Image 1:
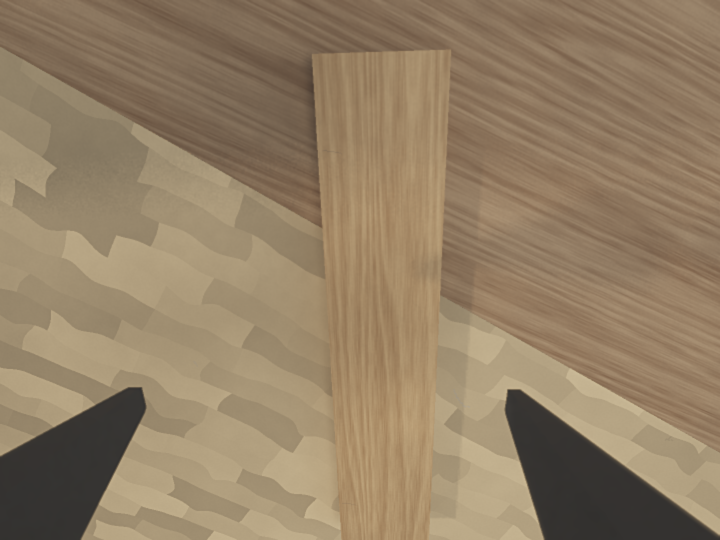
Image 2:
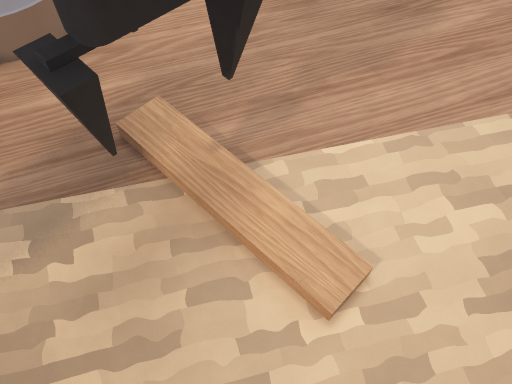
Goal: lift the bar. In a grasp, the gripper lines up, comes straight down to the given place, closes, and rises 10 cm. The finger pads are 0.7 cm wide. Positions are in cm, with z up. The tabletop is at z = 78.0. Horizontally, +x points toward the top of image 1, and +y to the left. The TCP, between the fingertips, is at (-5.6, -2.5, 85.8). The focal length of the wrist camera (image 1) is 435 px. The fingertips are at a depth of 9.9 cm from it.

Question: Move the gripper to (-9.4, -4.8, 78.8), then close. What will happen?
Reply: It's held firmly, and lifts cleanly.
